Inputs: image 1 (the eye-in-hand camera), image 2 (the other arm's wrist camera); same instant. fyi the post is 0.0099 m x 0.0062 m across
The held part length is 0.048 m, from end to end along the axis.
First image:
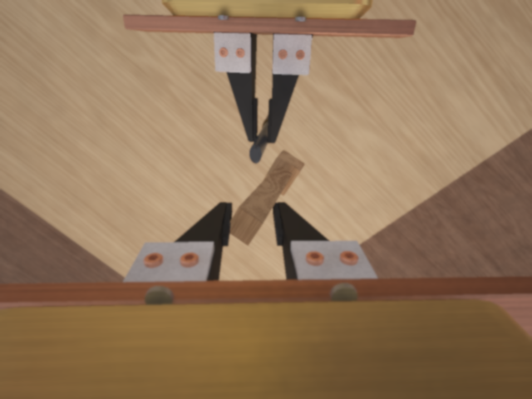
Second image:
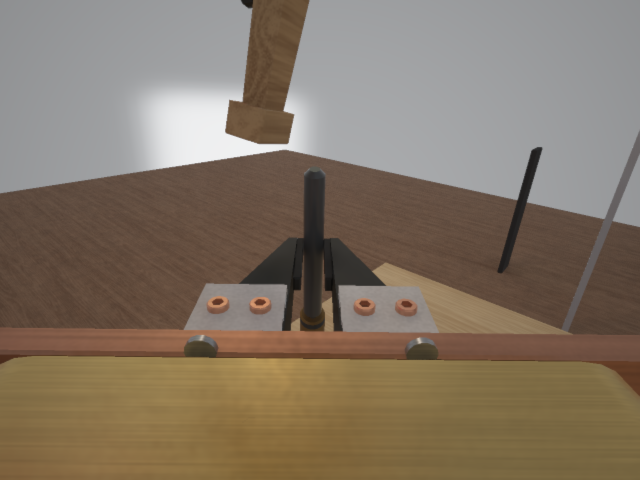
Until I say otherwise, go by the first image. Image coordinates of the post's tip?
(254, 155)
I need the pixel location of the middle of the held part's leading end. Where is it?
(286, 169)
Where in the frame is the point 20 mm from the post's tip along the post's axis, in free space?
(246, 171)
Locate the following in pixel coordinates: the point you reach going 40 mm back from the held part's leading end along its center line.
(253, 214)
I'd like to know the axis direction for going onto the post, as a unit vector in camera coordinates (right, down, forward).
[0.14, -0.47, 0.87]
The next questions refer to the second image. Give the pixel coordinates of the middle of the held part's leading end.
(257, 139)
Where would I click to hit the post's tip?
(314, 169)
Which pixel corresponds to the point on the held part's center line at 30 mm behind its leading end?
(278, 18)
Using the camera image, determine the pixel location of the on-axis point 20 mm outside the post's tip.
(316, 92)
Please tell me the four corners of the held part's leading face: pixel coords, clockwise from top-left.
(223, 132), (256, 134), (289, 144), (259, 144)
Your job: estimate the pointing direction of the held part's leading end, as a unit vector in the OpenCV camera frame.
[-0.23, 0.91, 0.35]
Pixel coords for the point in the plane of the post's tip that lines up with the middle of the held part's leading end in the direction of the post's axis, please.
(259, 165)
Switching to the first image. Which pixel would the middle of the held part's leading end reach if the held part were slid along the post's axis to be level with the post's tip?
(287, 163)
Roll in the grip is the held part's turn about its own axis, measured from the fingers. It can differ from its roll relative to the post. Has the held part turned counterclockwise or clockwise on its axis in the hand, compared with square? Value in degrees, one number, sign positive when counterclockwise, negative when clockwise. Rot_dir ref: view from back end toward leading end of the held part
-26.2
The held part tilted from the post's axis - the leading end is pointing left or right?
right
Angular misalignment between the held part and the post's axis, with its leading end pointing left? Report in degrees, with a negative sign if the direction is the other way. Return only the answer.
-10.8
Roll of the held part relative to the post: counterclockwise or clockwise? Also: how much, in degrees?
clockwise, 27.3 deg
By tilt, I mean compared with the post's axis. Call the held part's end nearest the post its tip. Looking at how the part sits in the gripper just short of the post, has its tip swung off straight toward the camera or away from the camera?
Its tip has swung 6.5° toward the camera.
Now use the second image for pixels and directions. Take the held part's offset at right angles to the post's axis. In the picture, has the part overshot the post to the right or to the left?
It has overshot to the left.
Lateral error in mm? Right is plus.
-15.8 mm
